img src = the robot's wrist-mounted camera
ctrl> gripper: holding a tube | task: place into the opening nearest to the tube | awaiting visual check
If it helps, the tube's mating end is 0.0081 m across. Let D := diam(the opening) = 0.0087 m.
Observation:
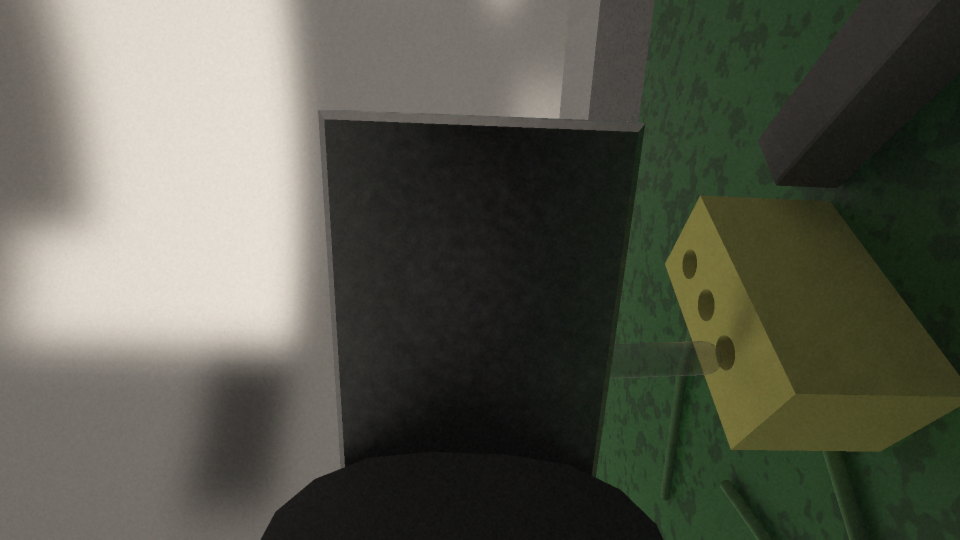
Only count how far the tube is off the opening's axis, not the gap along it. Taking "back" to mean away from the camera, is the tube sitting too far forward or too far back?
too far forward
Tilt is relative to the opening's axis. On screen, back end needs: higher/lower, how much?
Higher, 3°
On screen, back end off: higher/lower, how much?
Lower, 3°
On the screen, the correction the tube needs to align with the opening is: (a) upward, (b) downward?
(a) upward
